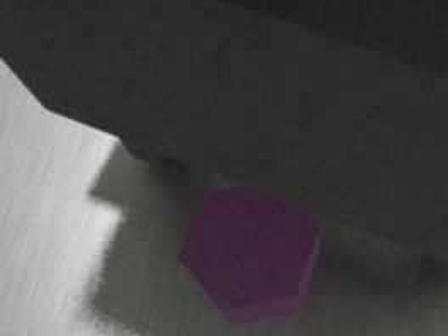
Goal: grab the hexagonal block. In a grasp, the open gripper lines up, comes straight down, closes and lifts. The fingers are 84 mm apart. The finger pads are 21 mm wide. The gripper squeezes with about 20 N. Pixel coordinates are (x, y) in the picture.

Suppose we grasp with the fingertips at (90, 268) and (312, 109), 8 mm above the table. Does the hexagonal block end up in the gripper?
No.
